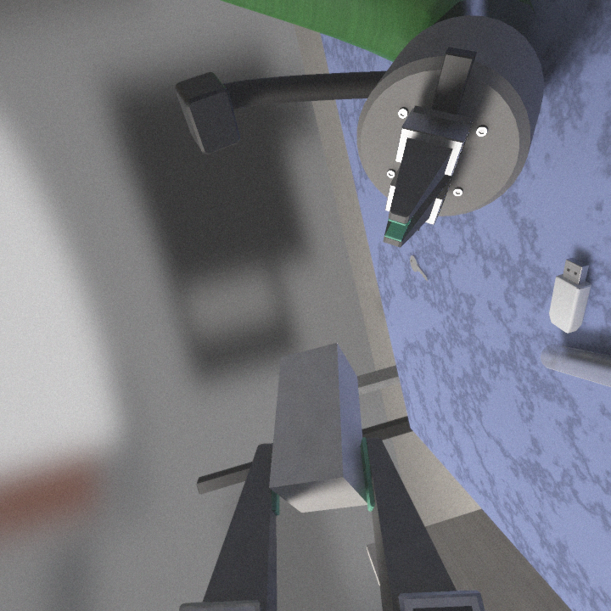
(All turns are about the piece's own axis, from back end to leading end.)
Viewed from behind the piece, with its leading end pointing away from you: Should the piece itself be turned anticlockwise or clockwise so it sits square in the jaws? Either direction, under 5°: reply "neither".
clockwise
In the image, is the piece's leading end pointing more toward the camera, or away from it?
away
